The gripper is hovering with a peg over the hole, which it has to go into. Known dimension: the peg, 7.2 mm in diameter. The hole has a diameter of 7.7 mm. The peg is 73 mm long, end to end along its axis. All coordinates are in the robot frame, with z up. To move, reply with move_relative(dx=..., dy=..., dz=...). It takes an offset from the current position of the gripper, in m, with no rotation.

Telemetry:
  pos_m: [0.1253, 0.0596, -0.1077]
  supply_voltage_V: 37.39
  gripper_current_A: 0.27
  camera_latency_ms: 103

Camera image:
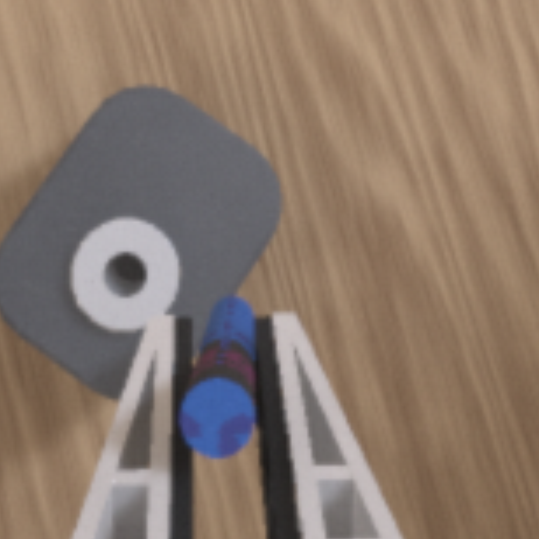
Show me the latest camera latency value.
103 ms
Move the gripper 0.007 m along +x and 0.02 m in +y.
move_relative(dx=0.0070, dy=0.0200, dz=0.0000)
